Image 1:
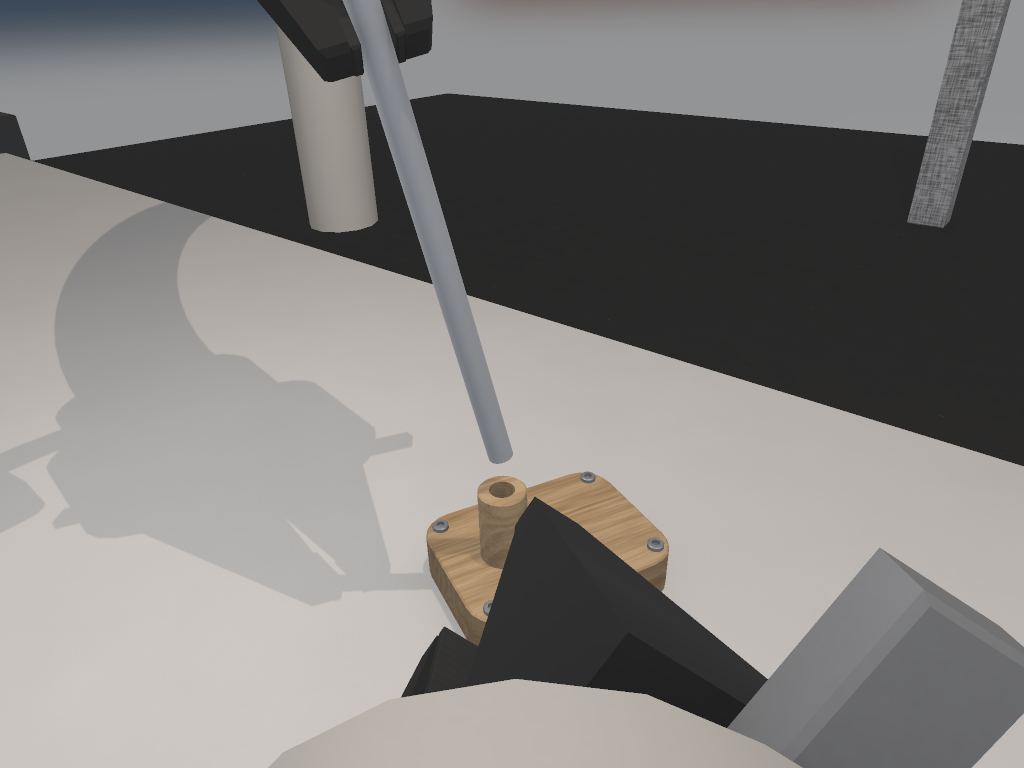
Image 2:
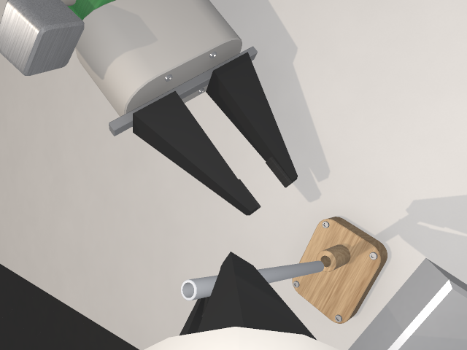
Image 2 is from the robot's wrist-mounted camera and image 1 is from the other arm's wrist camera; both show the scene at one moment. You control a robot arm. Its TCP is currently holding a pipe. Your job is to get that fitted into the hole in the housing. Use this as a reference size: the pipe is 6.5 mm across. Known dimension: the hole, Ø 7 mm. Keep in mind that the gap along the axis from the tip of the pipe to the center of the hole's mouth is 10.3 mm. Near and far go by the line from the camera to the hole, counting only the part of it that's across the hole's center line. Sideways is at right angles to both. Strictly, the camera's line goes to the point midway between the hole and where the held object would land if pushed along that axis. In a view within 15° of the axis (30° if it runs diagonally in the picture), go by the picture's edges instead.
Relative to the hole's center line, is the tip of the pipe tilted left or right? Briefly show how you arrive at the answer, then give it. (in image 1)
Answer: Tip at (500, 455)
50 mm back along its center line: (448, 283)
If it were straight, that would be at (494, 272)
The difference has a component of 46.2 px left
At about 4.45 px/mm, that's 46.2 / 4.45 = 10.4 mm
Its back end leans asin(10.4 / 50) = 12° that way, so its tip points right
Final answer: right

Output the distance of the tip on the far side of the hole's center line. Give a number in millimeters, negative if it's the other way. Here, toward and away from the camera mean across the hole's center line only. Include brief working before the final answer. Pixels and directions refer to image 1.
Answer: Image 1: tip at (500, 455), hole at (502, 489)
Image 2: tip at (318, 266), hole at (325, 261)
Let g be the gap along the axis, d the offset away from image 1's camera, and s the offset to the right in image 1
s ≈ 0.0 mm
In image 1 it looks 8.8 mm out along the axis: 0.8 g + 0.61 d = 8.8
In image 2 it looks 1.0 mm across the axis (down is positive): 0.99 d + 0.15 s = 1.0
Solving: g = 10.2 mm, d = 1.0 mm
Final answer: 1.0

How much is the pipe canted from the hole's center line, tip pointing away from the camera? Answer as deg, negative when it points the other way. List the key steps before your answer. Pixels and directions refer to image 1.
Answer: If it were straight, the pipe would be seen about 55° from end-on
It's seen about 53° from end-on
Its back end leans 55 - 53 = 2° toward the camera, so its tip points away from the camera
Final answer: 2
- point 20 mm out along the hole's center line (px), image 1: (499, 425)
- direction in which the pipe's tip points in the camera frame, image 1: [0.23, 0.82, 0.52]
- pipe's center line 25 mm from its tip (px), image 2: (302, 269)
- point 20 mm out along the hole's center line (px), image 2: (309, 268)
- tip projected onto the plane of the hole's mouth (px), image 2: (326, 262)
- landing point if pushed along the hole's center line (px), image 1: (502, 487)

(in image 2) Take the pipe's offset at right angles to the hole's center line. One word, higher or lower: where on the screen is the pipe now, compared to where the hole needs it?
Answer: lower

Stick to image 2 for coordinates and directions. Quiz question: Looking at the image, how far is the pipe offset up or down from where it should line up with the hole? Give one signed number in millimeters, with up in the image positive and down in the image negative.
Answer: -1.0 mm
